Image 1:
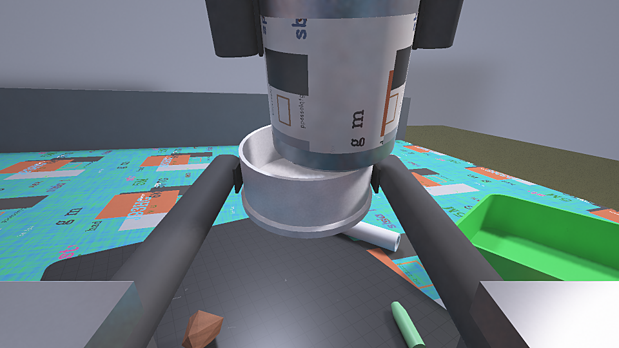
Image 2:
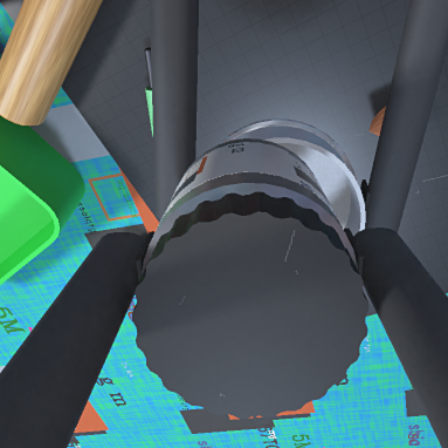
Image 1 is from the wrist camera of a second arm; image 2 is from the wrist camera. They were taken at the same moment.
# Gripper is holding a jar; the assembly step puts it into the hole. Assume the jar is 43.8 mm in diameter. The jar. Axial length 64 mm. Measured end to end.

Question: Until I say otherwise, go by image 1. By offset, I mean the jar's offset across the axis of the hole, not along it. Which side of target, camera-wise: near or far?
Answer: Near.
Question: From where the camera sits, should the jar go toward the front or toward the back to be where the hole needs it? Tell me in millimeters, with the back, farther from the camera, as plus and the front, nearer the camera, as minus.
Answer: +3.3 mm
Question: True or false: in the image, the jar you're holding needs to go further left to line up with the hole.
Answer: True
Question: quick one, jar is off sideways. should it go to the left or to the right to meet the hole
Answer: to the left
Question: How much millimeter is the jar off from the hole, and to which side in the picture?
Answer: 9.8 mm to the right
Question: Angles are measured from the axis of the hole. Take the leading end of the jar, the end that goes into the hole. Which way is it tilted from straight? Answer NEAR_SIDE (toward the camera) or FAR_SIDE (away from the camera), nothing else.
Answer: FAR_SIDE
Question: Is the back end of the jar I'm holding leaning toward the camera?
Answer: Yes.
